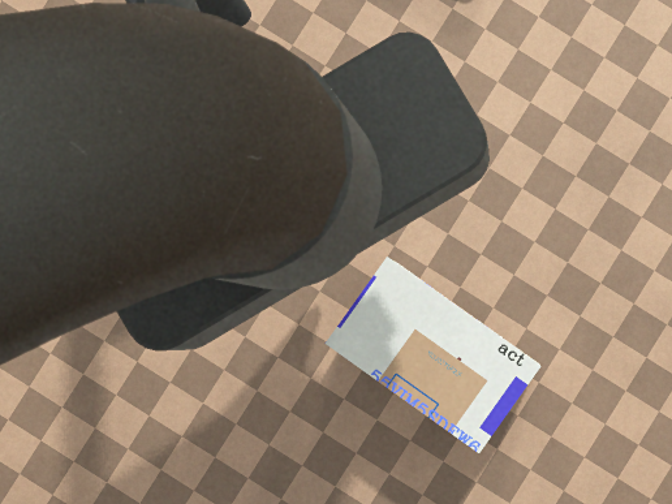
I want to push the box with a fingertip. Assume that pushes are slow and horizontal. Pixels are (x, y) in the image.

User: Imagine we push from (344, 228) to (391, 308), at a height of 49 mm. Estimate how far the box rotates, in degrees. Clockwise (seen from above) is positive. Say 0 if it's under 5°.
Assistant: 0
